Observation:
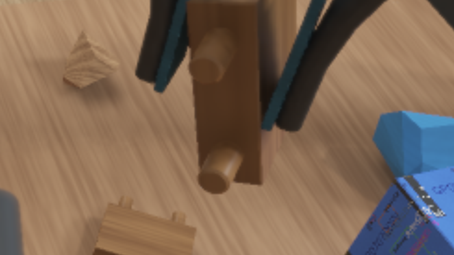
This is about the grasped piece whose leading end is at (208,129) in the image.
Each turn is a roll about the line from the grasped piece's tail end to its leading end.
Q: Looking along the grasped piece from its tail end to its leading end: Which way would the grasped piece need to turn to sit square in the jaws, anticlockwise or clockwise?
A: Anticlockwise
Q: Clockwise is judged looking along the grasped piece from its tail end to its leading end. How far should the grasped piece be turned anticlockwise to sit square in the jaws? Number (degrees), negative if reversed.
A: 18.1
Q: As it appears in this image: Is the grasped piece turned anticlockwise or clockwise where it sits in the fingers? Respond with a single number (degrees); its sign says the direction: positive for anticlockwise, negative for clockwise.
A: 18.1
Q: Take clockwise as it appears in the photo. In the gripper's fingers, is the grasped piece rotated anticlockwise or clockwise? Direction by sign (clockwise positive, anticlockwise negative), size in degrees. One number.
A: -18.1
